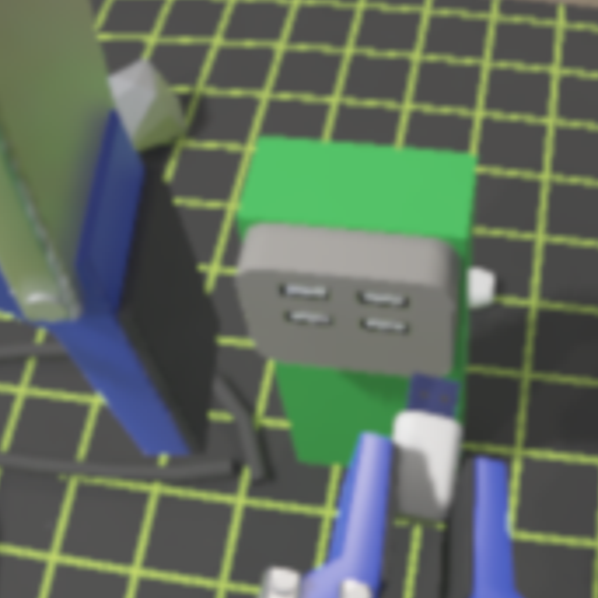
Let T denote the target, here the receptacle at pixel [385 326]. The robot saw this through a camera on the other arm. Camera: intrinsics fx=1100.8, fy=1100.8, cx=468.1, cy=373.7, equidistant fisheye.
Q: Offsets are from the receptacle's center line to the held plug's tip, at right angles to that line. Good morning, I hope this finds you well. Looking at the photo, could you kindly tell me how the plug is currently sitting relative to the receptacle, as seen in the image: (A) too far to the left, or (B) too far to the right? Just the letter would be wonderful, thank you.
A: B
